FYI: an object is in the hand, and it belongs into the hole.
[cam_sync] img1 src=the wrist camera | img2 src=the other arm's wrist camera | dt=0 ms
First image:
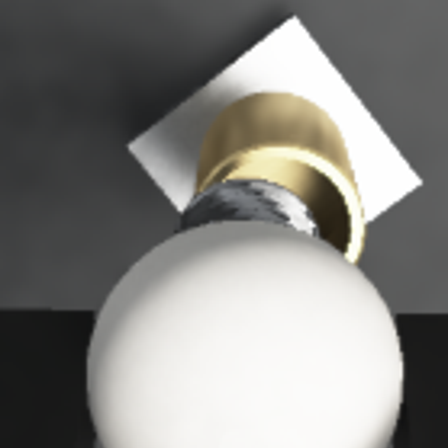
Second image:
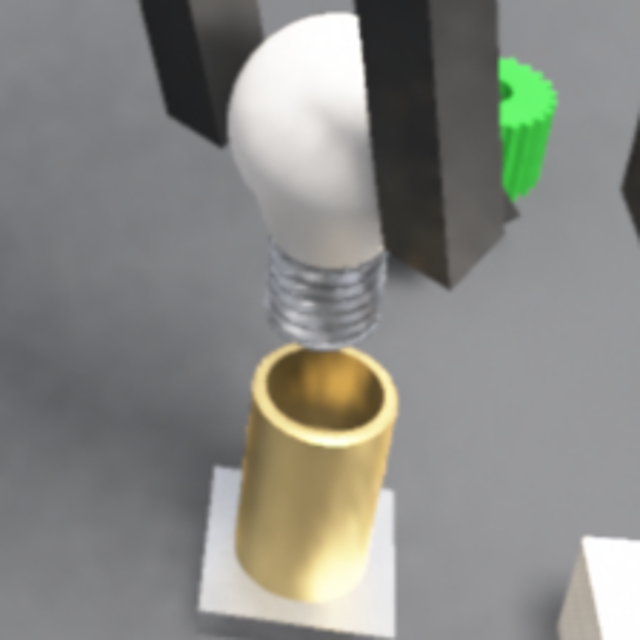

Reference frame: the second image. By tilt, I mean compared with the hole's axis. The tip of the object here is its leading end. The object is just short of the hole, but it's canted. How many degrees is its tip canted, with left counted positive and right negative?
-3°
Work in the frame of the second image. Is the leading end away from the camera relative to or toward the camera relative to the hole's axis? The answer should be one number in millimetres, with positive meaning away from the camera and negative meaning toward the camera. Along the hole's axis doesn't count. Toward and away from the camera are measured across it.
2.7
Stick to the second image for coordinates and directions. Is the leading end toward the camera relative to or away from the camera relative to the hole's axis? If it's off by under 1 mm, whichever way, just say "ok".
away
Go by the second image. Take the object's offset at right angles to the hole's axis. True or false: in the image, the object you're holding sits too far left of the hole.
True
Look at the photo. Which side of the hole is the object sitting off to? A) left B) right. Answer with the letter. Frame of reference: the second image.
A
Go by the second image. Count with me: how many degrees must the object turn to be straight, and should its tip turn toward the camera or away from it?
4 degrees, toward the camera.
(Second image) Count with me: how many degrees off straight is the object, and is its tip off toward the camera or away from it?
4 degrees, away from the camera.
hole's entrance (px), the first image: (277, 229)
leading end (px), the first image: (247, 244)
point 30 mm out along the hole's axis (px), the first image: (283, 326)
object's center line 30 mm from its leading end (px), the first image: (244, 381)
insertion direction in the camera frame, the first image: [0.01, -0.32, 0.95]
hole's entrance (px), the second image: (325, 388)
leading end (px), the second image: (321, 312)
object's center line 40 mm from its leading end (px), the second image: (344, 45)
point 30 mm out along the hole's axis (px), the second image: (355, 196)
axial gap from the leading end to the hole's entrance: 9.7 mm
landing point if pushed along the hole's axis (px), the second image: (312, 371)
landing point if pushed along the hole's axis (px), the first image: (247, 217)
